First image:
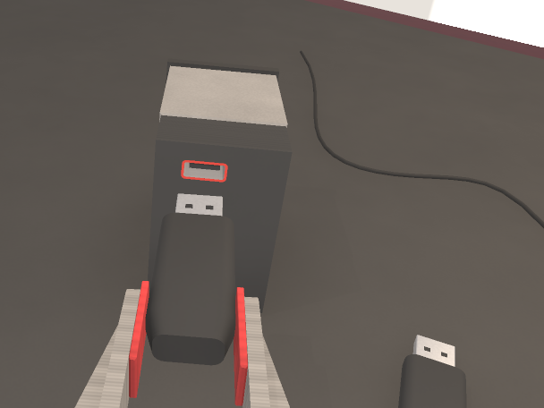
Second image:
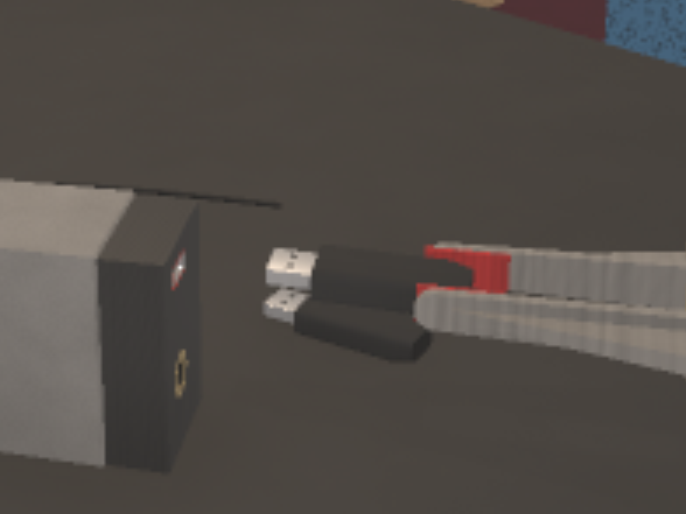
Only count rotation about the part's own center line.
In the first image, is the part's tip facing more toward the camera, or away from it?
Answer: Away
